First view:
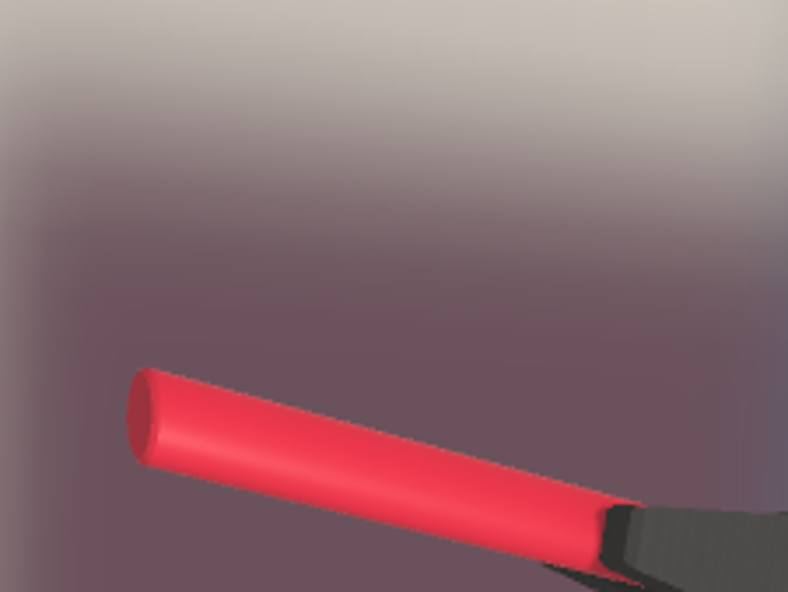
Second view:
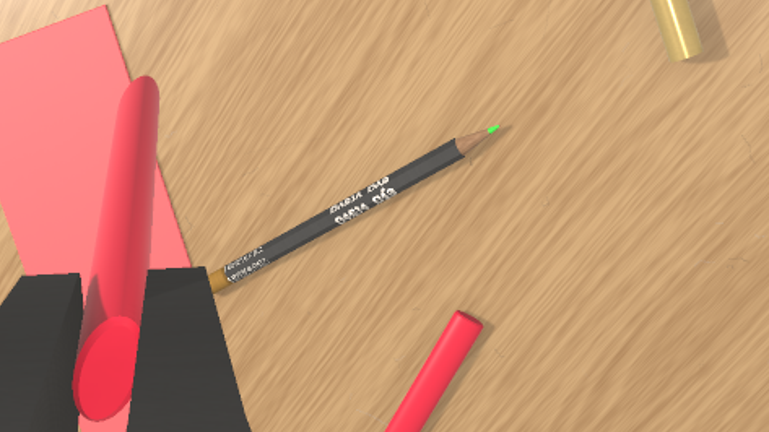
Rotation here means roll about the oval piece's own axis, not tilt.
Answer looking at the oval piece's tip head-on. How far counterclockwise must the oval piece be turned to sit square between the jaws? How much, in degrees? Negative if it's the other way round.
-21
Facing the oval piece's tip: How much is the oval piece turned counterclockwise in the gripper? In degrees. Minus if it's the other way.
21
